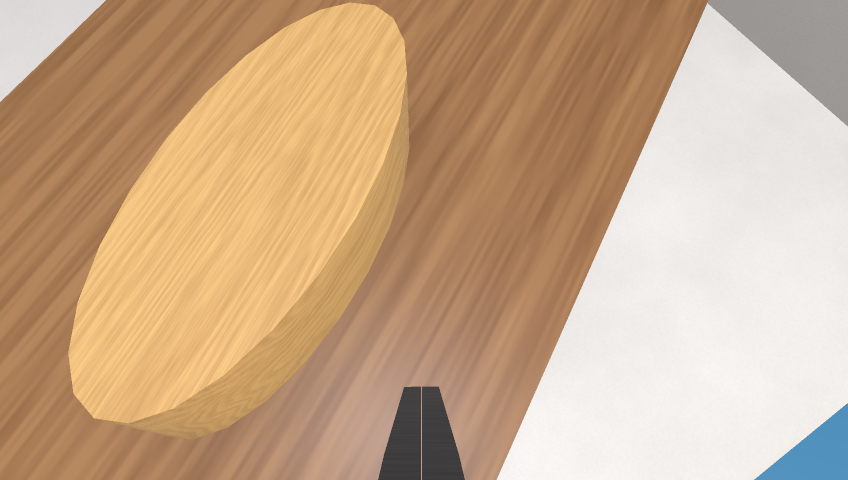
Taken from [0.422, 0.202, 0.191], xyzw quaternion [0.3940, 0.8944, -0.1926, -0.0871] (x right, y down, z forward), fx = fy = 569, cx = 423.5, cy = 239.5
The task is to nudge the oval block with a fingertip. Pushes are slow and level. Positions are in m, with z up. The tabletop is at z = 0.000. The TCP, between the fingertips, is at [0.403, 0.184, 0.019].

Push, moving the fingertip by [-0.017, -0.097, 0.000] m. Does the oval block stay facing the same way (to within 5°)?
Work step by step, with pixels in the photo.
The push goes from [421, 400] to [250, 171].
In the photo, it goes mostly up.
The center of mass is at [275, 209]. Projected to the push's height, it's at [276, 213].
The push's line passes through the center of mass.
Pushing up, through the center of mass, slides it with almost no turn.
Answer: Yes

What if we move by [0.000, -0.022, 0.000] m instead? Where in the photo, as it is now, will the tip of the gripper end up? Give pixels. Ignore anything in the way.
[367, 350]
